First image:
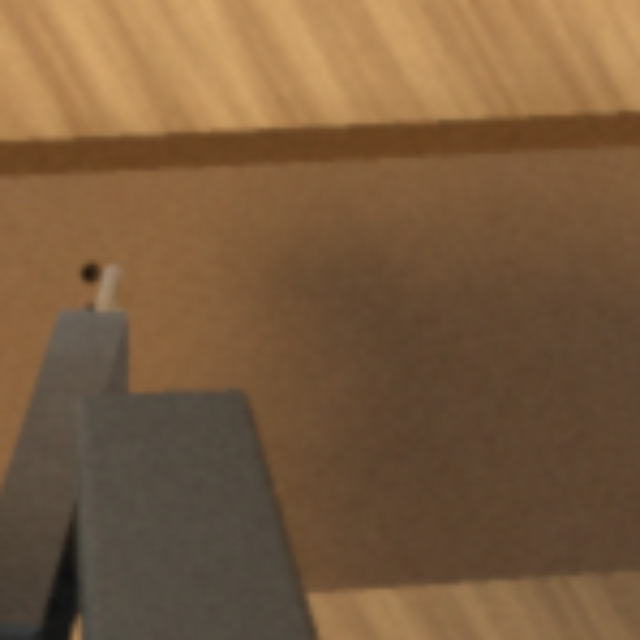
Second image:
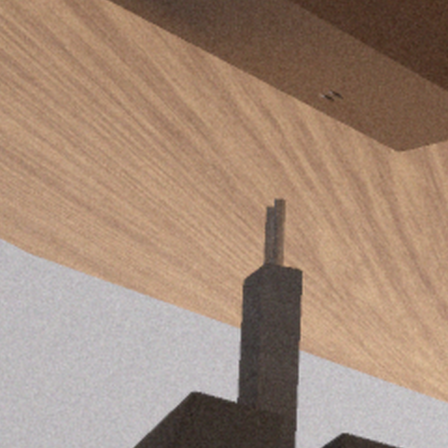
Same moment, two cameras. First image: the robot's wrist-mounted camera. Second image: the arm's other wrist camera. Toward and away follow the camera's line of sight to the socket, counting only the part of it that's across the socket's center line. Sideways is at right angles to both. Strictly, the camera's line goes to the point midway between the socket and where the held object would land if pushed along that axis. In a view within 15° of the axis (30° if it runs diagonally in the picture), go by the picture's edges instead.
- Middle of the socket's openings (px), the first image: (93, 294)
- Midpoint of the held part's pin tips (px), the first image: (115, 293)
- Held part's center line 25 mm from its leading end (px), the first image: (35, 567)
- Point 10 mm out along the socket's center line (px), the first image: (111, 344)
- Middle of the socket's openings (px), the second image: (331, 96)
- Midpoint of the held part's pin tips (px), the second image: (276, 204)
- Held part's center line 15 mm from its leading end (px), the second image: (269, 357)
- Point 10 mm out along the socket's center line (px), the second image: (291, 191)
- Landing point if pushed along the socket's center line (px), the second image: (320, 99)
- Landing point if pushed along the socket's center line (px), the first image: (93, 241)
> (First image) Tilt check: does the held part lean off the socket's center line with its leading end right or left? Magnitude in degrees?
Right, 19°
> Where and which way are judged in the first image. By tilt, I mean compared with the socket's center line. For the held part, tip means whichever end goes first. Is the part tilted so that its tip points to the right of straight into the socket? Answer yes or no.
yes
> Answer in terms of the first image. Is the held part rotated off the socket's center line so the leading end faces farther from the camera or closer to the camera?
Closer
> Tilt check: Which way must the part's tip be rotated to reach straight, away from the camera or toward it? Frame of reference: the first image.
The tip must be rotated 8° away from the camera.
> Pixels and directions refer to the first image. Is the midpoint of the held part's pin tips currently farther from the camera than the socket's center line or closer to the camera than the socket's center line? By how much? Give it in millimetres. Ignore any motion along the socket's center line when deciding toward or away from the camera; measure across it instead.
Closer, 3.0 mm
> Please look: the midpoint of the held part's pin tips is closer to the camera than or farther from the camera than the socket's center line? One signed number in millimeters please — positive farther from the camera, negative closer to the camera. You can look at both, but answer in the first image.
-3.0
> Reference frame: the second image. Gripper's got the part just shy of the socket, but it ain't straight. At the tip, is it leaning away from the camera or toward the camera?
Away
